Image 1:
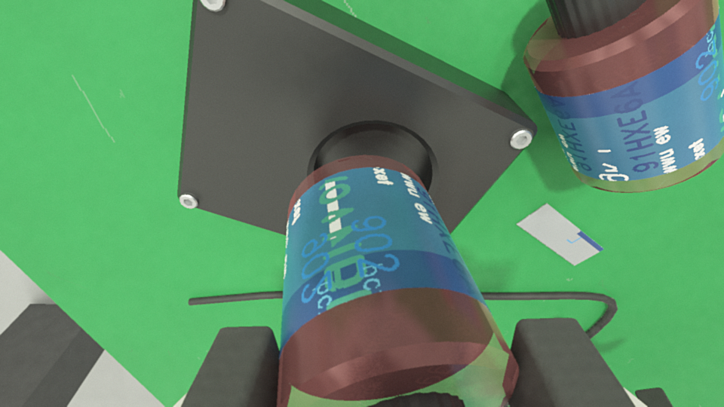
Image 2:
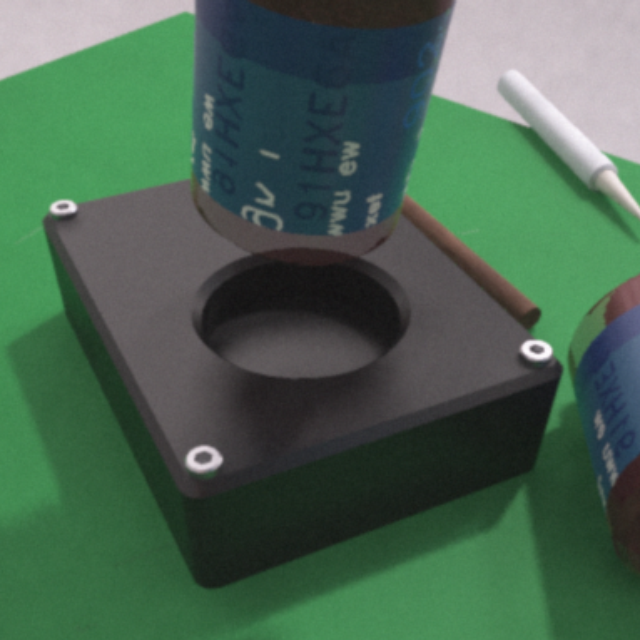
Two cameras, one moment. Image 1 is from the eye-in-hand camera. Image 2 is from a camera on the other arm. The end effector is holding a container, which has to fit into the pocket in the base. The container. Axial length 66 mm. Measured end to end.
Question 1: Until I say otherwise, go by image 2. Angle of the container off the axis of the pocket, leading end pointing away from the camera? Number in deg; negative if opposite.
6

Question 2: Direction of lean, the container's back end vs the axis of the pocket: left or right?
right

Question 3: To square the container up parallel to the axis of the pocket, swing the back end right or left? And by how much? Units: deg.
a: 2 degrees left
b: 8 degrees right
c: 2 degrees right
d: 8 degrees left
d

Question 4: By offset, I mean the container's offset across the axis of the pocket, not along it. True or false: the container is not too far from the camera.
False

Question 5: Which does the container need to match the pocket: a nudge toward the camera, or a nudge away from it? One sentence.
It needs a nudge toward the camera.
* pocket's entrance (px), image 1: (372, 182)
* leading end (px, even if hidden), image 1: (358, 212)
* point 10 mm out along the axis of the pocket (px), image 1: (372, 199)
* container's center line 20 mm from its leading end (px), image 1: (369, 263)
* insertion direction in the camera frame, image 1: [0.02, -0.63, 0.78]
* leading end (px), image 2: (295, 204)
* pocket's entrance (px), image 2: (300, 307)
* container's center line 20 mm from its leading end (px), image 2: (309, 106)
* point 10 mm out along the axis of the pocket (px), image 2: (300, 265)
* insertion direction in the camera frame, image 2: [0.00, 0.66, 0.75]
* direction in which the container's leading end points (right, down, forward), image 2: [-0.13, 0.57, 0.81]
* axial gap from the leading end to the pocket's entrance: 20.3 mm
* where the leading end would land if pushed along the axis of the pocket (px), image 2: (295, 292)
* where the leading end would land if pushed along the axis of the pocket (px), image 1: (360, 174)
